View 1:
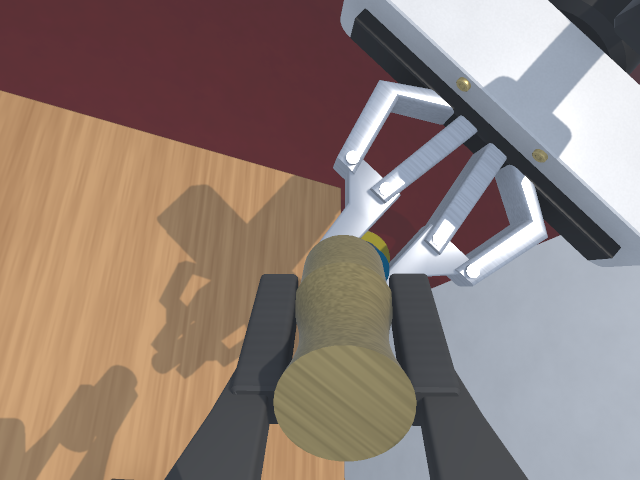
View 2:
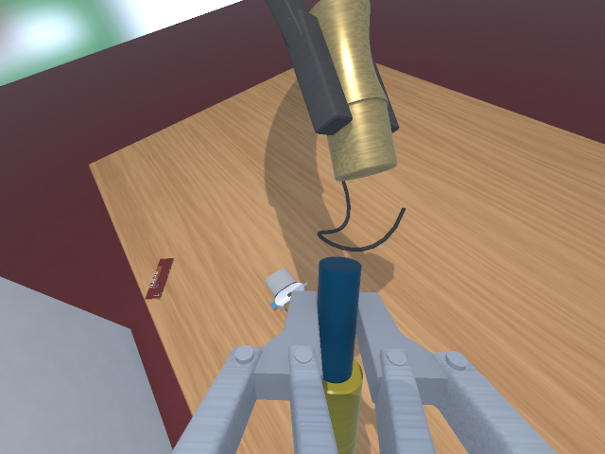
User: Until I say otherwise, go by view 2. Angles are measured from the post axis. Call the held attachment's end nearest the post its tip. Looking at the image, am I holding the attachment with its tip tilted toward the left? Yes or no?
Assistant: No

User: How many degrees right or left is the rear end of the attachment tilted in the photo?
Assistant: 15° left.

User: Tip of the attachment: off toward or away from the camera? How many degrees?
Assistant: Toward, 10°

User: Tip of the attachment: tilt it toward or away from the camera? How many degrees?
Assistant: Away, 10°

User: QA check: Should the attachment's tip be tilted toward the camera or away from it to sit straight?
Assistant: The tip should be tilted 10° away from the camera.

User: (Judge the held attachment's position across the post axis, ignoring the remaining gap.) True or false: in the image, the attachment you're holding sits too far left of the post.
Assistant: False

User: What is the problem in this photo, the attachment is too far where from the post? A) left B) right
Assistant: B

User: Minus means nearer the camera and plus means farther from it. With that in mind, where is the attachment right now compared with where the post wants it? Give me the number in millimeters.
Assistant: +4 mm

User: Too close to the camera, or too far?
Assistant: Too far.

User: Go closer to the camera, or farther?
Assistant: Closer.
